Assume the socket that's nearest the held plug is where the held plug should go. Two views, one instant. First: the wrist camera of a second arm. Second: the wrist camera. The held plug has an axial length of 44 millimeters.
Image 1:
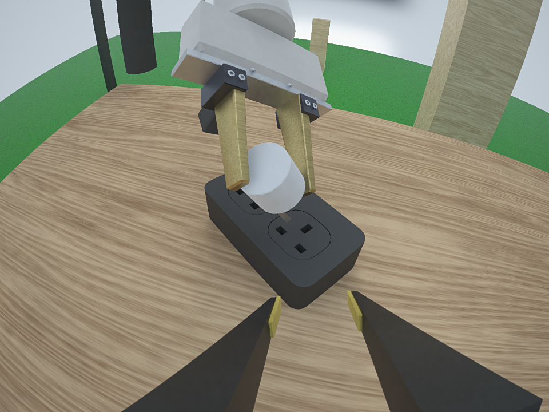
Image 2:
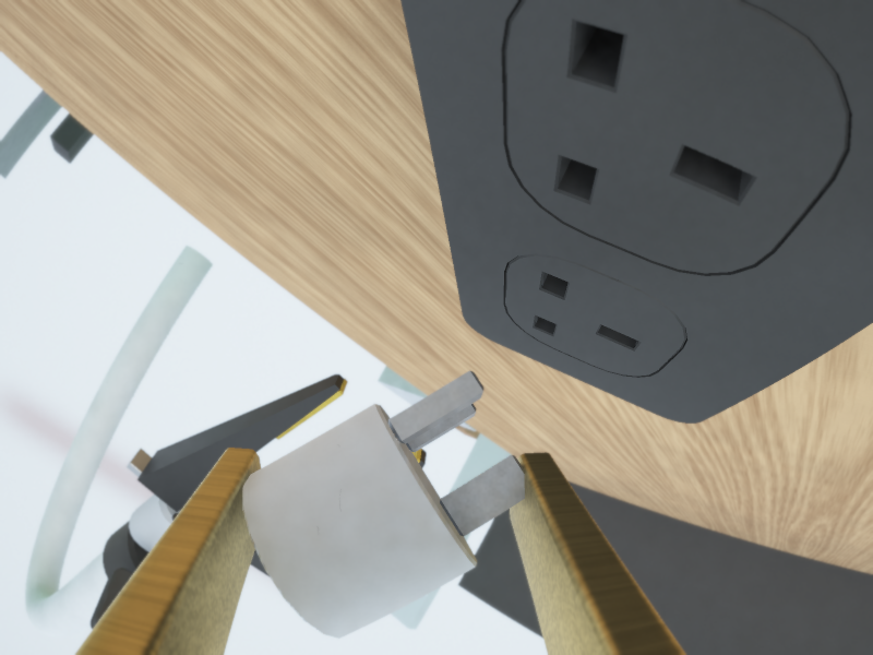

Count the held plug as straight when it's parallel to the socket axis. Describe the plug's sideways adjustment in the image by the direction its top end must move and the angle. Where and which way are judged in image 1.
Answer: Right, 22°
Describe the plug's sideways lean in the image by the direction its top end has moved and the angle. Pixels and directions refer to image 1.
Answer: Left, 22°
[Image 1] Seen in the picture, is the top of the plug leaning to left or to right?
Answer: left
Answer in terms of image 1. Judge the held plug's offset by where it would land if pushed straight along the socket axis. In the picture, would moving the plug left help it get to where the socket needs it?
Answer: No
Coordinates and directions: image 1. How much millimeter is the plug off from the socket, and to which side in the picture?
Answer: 11.9 mm to the left
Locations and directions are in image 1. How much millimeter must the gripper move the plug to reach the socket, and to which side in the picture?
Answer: 11.9 mm to the right
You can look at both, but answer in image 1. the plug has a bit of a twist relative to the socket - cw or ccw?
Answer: cw
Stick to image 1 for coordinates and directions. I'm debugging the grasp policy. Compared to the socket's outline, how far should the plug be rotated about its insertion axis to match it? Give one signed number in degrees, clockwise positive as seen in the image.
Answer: -6°
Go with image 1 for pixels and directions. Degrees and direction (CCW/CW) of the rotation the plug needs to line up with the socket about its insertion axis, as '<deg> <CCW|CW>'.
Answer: 6 CCW
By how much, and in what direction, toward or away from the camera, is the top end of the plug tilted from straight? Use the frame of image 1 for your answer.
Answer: 22° toward the camera
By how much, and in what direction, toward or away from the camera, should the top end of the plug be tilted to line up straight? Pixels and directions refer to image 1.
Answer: 22° away from the camera
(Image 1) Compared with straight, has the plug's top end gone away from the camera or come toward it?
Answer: Toward
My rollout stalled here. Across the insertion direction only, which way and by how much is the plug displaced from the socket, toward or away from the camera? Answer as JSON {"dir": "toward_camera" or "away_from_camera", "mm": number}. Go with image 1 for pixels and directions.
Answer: {"dir": "away_from_camera", "mm": 2.8}
